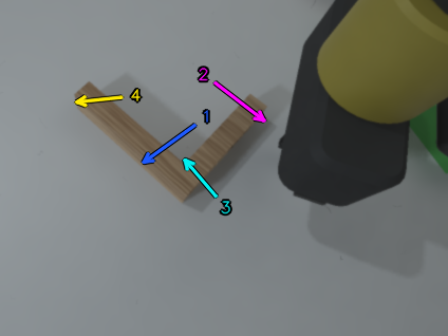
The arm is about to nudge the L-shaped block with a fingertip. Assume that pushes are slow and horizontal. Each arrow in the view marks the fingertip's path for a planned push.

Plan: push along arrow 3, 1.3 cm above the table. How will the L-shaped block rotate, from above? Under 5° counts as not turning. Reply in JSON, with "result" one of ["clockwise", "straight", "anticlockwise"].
{"result": "straight"}
